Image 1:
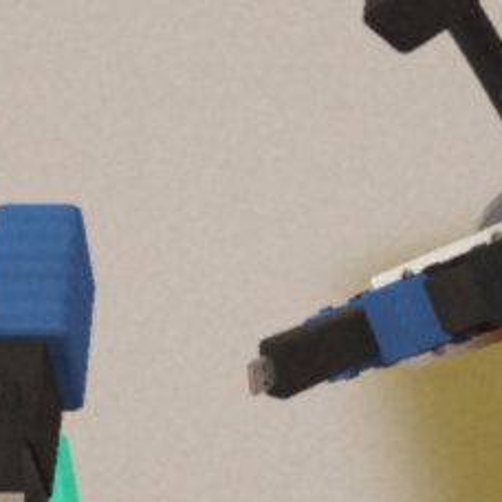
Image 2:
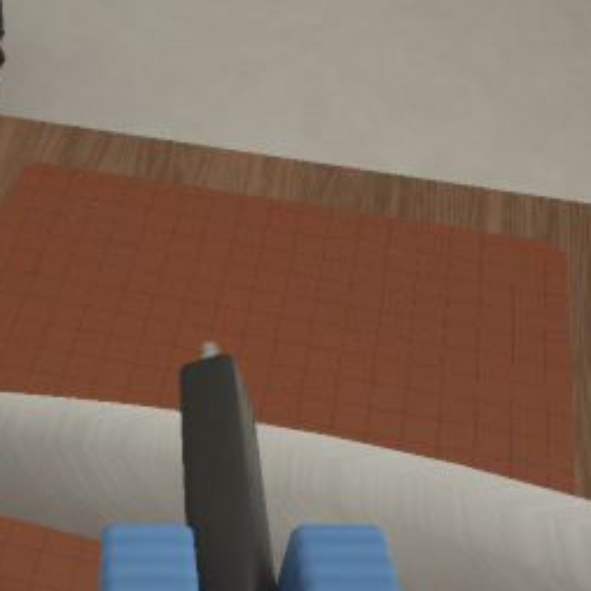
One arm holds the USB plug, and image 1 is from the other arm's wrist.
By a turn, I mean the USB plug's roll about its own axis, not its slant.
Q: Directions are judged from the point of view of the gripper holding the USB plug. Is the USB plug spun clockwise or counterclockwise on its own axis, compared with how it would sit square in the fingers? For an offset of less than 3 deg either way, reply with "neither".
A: counterclockwise
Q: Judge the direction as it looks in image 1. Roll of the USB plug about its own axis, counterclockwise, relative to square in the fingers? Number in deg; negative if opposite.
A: -22.5
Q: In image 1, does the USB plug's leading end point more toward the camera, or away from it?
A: toward
